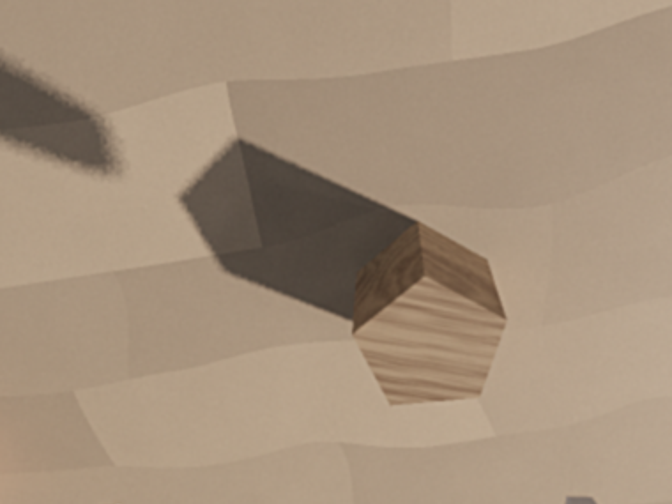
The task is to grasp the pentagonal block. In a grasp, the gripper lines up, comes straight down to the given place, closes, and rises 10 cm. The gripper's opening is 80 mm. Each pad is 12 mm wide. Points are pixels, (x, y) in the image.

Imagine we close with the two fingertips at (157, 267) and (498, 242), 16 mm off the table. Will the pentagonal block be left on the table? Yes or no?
Yes
